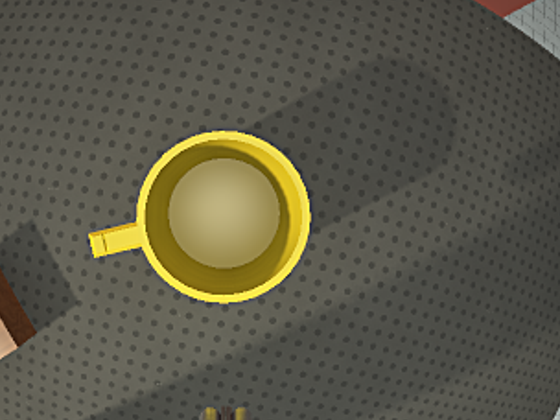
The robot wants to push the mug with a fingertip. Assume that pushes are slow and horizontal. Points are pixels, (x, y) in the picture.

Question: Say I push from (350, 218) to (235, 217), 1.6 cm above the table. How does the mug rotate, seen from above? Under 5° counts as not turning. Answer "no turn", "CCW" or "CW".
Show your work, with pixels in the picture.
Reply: In the picture, it goes mostly left.
The center of mass is at (212, 216).
The push's line passes through the center of mass.
Pushing left, through the center of mass, slides it with almost no turn.
Answer: no turn
